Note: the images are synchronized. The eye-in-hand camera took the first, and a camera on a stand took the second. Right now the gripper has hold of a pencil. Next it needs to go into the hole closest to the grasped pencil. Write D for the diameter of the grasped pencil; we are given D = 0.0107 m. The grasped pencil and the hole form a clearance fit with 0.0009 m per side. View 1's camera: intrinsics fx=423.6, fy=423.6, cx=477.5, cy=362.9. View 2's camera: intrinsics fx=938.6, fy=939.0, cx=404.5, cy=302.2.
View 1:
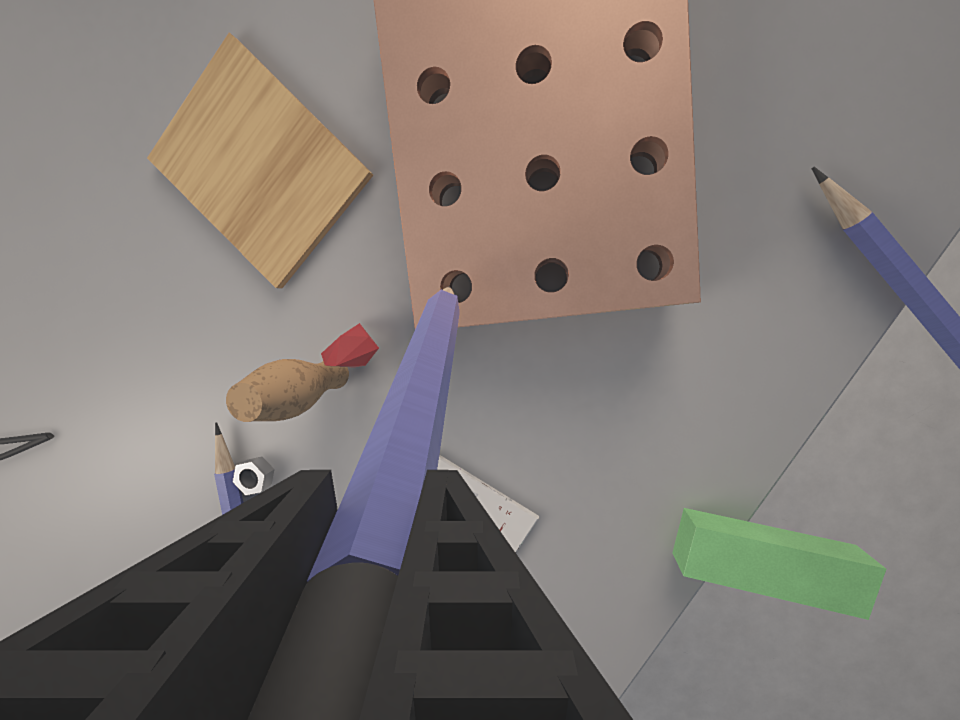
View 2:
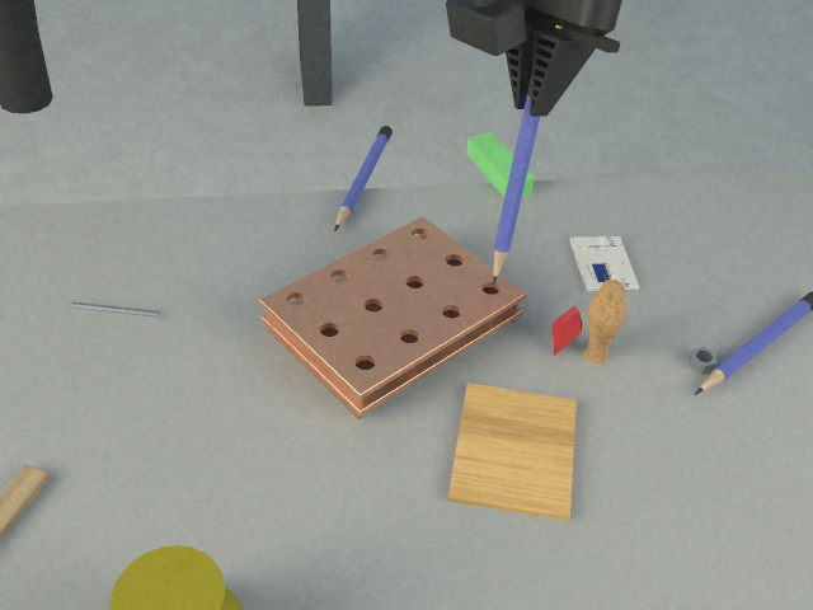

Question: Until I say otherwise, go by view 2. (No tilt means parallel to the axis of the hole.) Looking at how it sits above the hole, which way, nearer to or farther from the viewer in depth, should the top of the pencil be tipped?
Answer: Toward the viewer
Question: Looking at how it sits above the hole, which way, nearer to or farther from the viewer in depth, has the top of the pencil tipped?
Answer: Away from the viewer
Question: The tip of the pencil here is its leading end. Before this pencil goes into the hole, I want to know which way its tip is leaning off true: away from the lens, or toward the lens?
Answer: Toward the lens
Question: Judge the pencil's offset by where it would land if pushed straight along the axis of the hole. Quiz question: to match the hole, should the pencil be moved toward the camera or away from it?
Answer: Away from it
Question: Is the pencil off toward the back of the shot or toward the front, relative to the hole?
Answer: Toward the front
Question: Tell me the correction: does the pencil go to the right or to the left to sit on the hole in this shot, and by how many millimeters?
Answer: To the left, 1.5 millimeters
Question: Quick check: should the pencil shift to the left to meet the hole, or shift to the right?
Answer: It should shift to the left.
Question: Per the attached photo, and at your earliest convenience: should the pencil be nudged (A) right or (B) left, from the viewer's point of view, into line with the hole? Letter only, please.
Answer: B
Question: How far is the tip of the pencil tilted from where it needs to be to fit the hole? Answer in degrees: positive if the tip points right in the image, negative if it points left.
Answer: -4°
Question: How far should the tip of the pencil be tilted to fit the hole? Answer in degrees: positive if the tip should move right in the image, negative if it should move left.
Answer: +4°
